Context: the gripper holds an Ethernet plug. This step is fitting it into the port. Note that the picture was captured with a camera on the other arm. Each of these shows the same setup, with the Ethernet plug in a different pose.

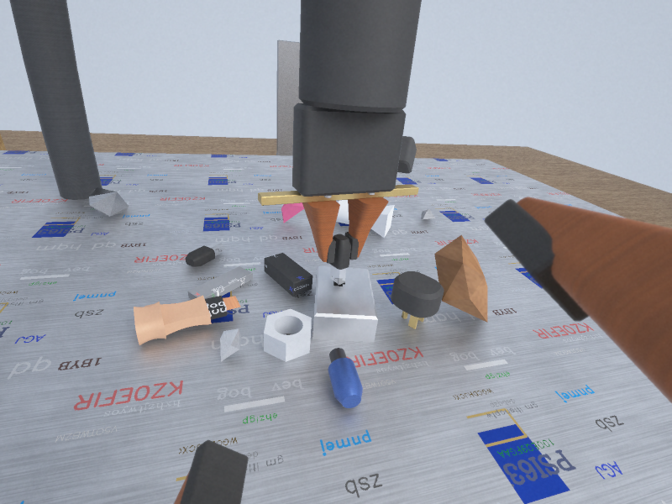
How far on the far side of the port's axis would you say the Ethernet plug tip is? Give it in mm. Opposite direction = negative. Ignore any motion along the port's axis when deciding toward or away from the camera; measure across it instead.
-1.5
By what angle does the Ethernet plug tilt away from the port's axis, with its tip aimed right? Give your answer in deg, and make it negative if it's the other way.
0.8
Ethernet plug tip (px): (337, 280)
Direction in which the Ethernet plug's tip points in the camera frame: [-0.07, 0.89, 0.44]

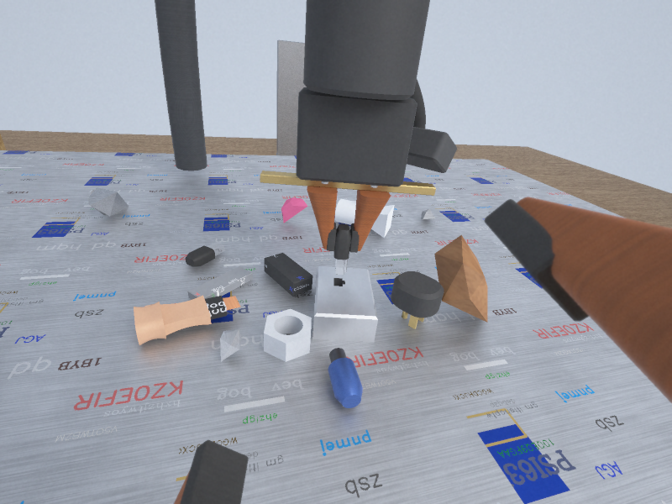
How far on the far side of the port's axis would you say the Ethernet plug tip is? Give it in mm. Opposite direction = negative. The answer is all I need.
0.0
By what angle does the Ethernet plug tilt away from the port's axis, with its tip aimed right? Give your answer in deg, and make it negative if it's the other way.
0.0
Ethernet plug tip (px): (339, 271)
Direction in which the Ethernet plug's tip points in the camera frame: [-0.08, 0.88, 0.48]

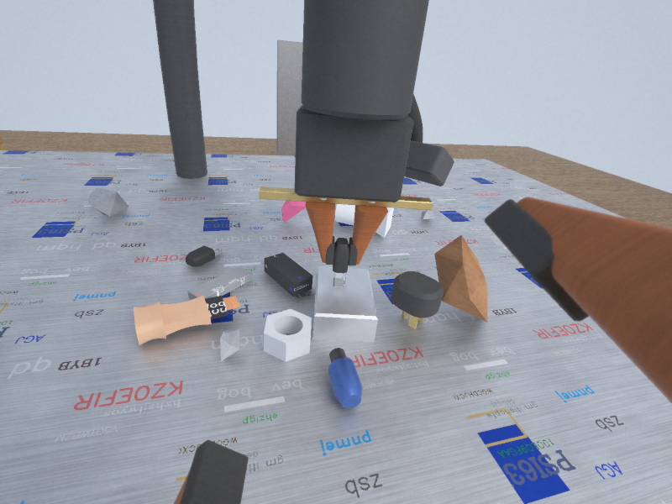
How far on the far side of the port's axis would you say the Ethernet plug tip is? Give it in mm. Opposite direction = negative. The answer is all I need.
-2.5
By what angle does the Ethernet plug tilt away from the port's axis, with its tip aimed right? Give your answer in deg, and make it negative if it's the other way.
0.3
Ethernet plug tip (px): (338, 283)
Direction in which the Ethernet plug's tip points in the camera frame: [-0.08, 0.88, 0.48]

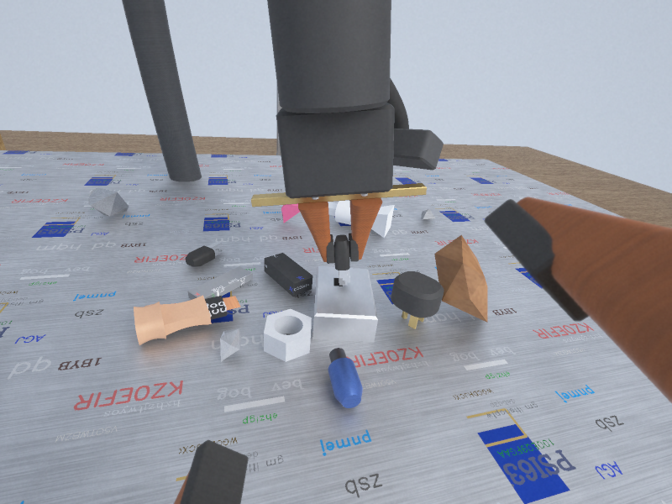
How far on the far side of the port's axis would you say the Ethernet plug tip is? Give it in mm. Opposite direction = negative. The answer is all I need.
-3.0
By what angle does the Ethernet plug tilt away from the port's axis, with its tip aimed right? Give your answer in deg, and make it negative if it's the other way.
7.9
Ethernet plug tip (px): (343, 281)
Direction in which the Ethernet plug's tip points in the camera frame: [0.05, 0.88, 0.47]

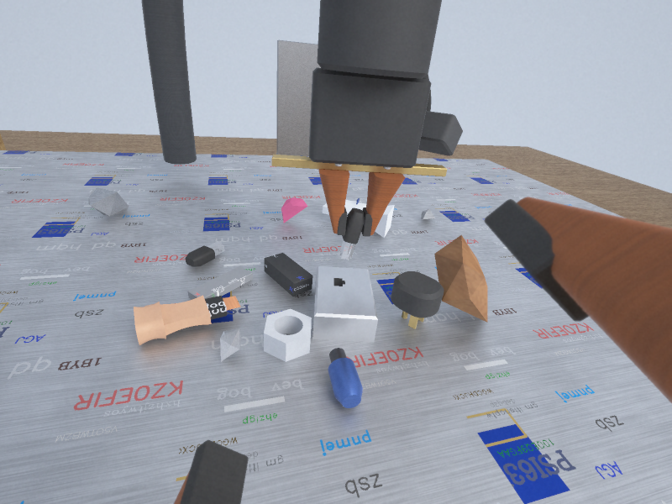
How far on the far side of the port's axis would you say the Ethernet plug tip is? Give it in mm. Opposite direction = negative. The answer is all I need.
3.1
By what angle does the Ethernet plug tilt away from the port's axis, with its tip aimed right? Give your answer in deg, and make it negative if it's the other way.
-9.9
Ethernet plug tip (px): (344, 256)
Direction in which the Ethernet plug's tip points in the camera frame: [-0.26, 0.89, 0.38]

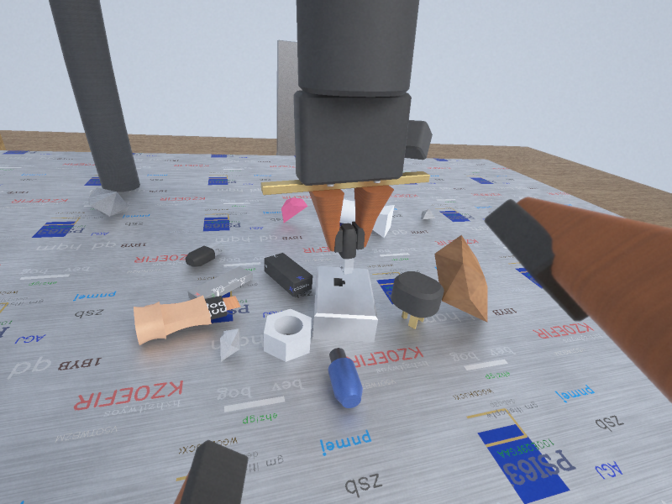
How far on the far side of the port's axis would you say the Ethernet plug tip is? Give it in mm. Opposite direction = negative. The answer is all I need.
1.0
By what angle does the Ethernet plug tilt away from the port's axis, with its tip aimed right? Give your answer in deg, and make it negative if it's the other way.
3.5
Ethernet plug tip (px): (345, 270)
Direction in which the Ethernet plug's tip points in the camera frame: [-0.02, 0.88, 0.48]

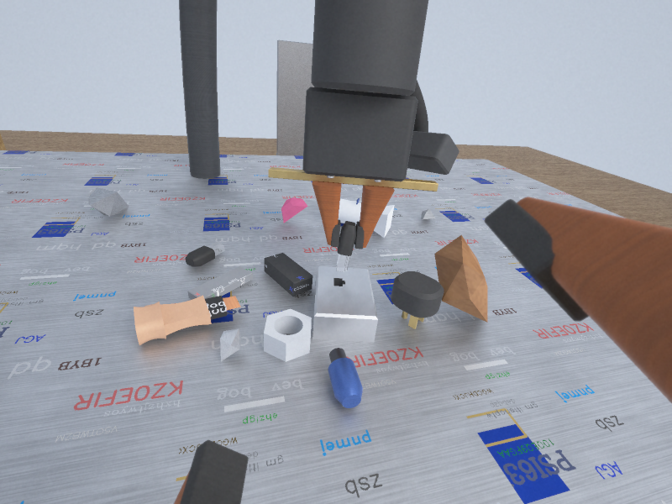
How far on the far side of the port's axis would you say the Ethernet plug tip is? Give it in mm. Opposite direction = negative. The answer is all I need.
2.2
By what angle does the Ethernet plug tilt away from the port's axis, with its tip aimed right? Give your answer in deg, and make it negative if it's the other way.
-6.3
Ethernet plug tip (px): (340, 268)
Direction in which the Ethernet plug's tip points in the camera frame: [-0.20, 0.92, 0.34]
